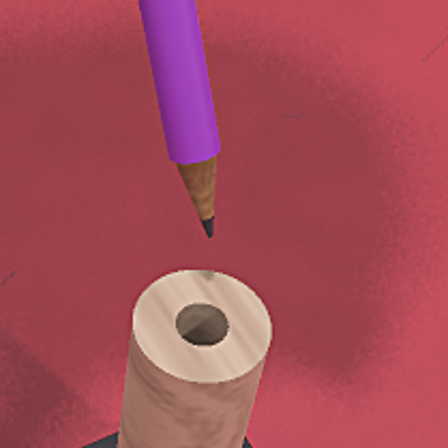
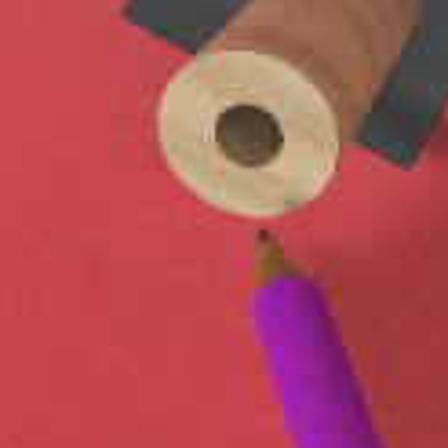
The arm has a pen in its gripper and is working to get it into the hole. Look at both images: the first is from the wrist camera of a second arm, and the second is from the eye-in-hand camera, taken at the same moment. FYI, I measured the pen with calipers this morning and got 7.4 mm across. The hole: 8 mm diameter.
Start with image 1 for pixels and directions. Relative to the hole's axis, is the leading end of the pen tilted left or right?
Right
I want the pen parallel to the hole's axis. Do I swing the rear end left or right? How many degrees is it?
19° right
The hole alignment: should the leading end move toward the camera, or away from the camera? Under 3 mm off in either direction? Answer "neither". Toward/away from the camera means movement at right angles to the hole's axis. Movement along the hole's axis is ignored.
Toward
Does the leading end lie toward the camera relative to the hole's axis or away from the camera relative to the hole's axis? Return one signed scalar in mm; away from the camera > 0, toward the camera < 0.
7.4
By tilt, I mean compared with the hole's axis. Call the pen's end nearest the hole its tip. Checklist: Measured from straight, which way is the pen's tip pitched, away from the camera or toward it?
The tip is pitched 20° toward the camera.
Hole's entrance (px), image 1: (202, 324)
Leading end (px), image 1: (210, 236)
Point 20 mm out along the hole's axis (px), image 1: (218, 239)
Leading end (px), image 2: (261, 229)
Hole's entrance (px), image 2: (248, 136)
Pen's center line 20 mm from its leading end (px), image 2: (301, 343)
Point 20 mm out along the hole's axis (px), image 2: (194, 207)
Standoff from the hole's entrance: 11.5 mm
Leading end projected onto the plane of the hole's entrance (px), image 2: (287, 188)
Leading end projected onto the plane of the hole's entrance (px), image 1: (201, 284)
